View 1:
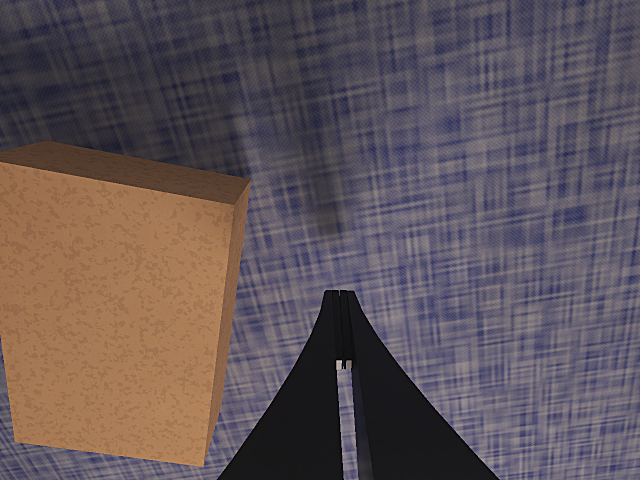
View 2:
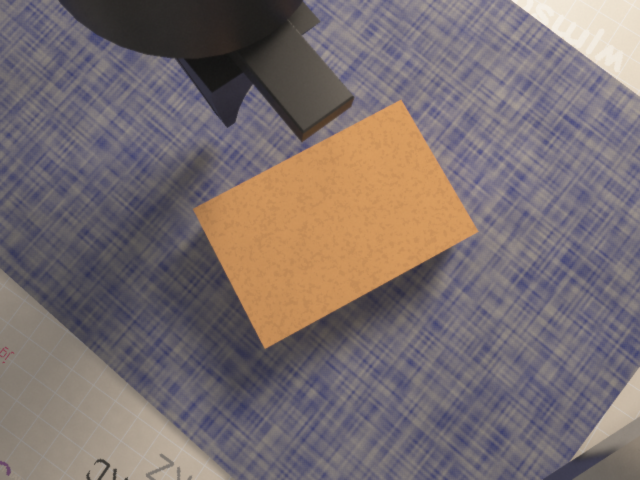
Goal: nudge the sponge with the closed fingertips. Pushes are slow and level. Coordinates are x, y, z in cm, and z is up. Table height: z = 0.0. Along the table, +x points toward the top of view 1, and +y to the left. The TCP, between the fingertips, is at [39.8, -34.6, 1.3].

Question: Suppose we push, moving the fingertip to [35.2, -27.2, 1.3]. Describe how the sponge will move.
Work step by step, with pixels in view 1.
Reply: The push goes from [339, 294] to [142, 397].
In view 1, it goes mostly left.
The center of mass is at [130, 313].
The push's line passes below the center of mass.
Pushing left, below the center of mass, turns it clockwise.
Answer: It slides, and turns clockwise by about 30° (seen from above).

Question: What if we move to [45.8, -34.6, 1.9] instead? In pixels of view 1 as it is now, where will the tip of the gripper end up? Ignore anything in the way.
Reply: [344, 107]

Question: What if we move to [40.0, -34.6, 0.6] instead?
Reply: [338, 276]

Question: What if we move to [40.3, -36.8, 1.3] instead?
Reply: [404, 281]

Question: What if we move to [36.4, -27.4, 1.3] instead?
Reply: [143, 372]
